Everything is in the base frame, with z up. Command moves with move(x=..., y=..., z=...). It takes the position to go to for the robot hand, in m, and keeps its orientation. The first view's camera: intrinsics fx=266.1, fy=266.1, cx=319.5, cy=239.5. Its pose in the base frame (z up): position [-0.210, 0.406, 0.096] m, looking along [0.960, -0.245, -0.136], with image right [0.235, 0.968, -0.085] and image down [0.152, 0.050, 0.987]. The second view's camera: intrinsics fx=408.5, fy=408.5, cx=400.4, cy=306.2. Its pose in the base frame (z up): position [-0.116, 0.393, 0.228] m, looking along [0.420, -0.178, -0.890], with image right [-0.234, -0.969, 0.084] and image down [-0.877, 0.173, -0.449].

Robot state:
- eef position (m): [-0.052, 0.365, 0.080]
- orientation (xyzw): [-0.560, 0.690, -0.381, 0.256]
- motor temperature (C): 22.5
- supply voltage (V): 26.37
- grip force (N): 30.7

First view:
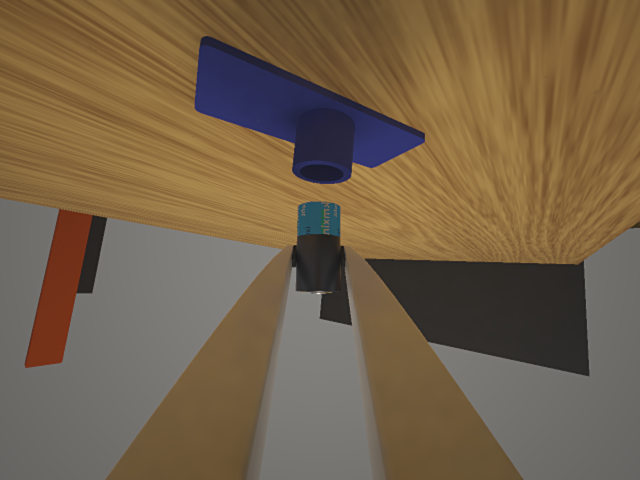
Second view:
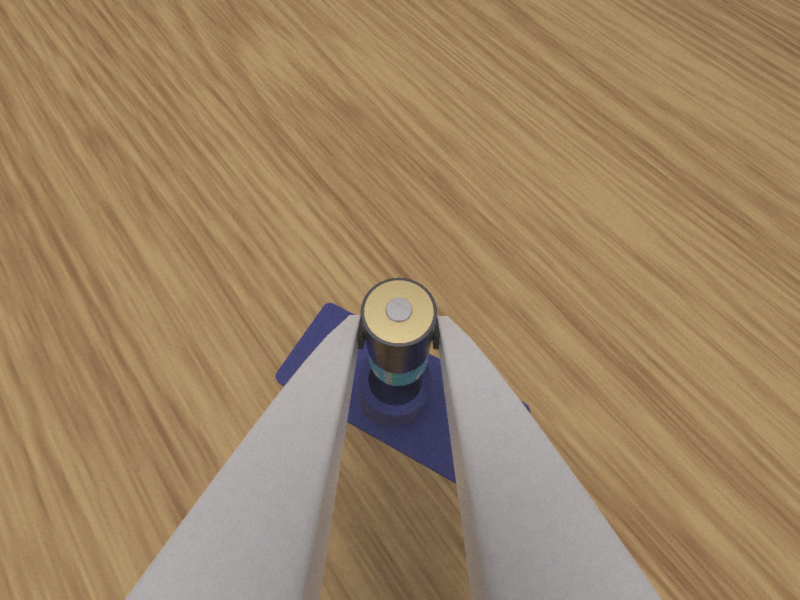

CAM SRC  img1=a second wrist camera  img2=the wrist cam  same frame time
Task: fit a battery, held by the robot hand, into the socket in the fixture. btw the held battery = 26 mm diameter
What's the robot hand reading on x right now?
-0.052
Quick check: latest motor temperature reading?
22.5 C
